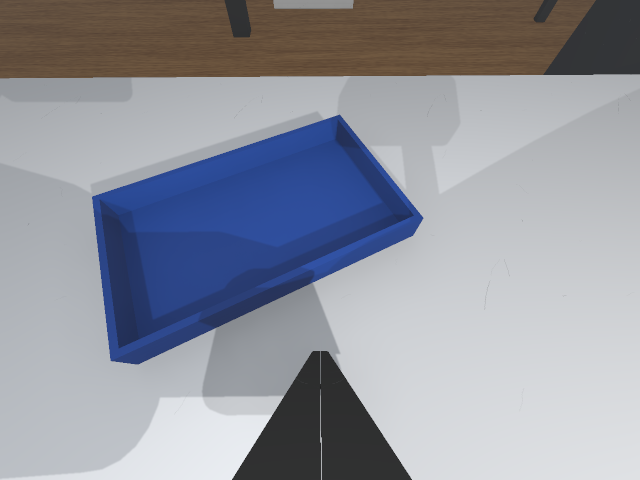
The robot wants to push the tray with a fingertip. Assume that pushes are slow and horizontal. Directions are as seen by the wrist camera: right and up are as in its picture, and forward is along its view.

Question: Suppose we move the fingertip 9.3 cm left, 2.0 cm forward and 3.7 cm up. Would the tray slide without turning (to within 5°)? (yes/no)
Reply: no

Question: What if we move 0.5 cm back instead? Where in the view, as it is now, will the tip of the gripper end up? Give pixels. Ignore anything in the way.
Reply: [320, 358]
